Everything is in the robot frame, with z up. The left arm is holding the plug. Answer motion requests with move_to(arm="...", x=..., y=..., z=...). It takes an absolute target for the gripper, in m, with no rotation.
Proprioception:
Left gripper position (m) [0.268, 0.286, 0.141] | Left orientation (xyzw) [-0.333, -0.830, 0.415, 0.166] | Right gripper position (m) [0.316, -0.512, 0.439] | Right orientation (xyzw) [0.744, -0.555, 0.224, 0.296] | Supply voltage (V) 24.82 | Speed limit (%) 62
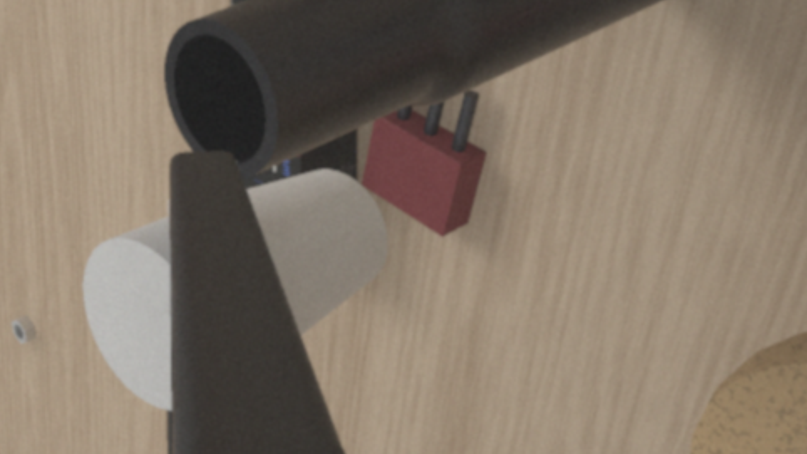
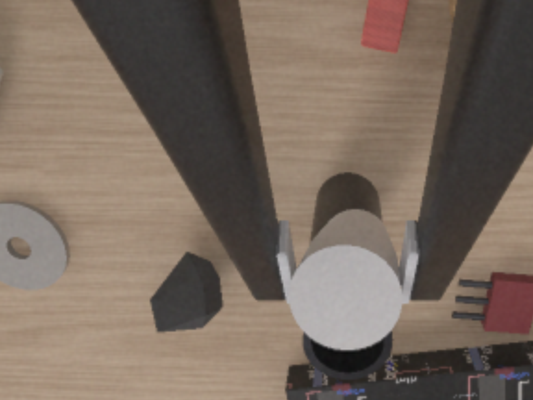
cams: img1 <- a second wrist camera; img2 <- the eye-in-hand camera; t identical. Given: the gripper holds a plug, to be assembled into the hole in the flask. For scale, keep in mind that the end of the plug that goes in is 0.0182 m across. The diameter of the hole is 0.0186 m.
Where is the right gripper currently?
[0.316, -0.512, 0.439]
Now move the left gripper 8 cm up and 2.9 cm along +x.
move_to(arm="left", x=0.297, y=0.286, z=0.221)
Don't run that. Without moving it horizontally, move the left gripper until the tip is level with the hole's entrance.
move_to(arm="left", x=0.268, y=0.286, z=0.132)
